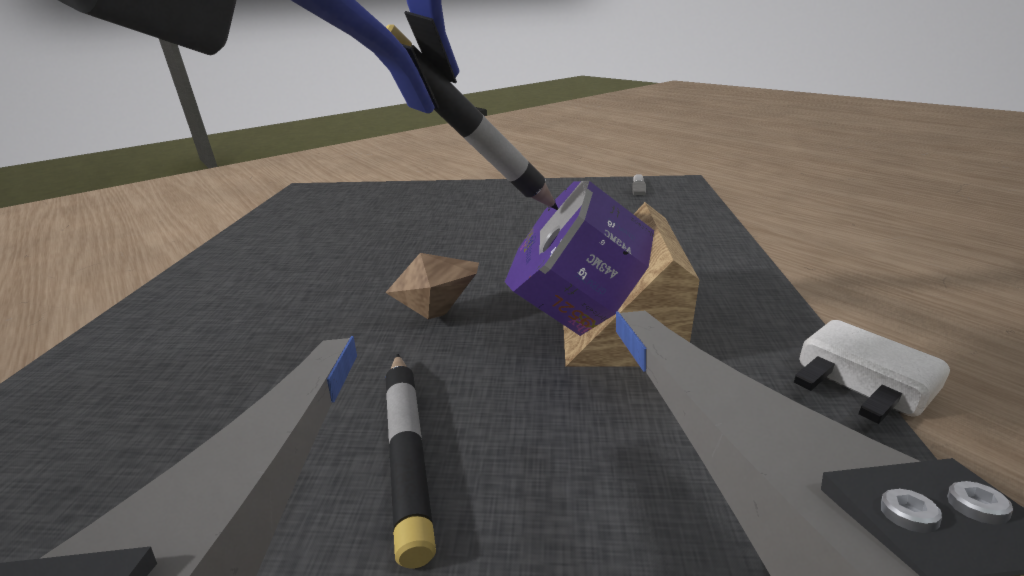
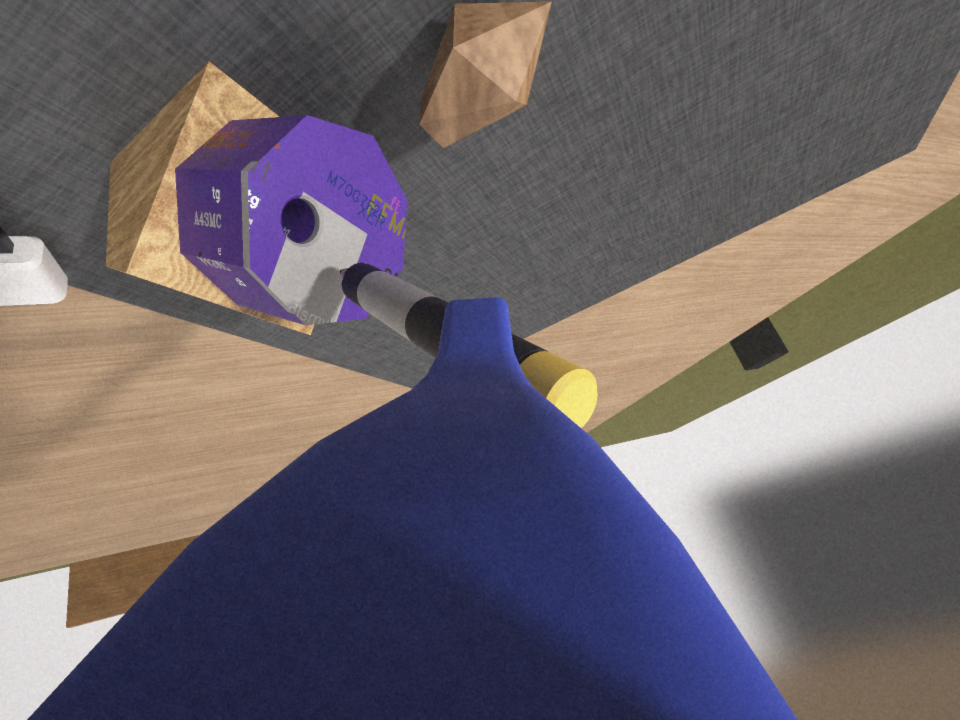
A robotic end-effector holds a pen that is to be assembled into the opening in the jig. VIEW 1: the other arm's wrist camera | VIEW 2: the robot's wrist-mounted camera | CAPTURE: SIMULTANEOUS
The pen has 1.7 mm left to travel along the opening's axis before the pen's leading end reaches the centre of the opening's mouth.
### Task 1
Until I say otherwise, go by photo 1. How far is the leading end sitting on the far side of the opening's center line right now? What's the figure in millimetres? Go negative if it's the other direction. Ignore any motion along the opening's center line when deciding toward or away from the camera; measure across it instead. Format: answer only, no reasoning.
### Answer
12.8
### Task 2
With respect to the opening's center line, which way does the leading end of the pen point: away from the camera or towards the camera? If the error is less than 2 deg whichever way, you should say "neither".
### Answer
away
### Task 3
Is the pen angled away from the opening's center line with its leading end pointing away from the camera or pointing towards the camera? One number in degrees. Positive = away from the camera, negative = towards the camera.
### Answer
20
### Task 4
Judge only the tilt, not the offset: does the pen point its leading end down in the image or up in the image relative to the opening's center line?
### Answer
down
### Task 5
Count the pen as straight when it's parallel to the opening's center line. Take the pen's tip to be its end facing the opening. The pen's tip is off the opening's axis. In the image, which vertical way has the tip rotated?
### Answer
Down
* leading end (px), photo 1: (557, 209)
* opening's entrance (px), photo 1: (550, 239)
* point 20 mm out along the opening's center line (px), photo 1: (509, 210)
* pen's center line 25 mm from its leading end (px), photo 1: (519, 171)
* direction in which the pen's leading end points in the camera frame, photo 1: [0.65, 0.50, 0.57]
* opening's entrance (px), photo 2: (303, 221)
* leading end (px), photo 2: (341, 271)
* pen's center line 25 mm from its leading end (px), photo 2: (376, 291)
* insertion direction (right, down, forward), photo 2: [-0.82, -0.23, 0.52]
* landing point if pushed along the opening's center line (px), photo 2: (337, 270)
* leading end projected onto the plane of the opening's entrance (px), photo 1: (560, 211)
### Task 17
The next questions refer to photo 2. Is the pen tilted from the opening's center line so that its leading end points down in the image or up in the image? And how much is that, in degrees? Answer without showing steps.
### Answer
6 deg up
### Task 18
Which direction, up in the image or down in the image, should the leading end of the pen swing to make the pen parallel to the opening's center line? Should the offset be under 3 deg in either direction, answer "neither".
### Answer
down
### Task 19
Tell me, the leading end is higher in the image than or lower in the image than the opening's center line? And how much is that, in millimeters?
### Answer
11.7 mm lower
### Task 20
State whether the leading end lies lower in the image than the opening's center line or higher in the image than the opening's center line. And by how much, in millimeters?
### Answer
11.7 mm lower
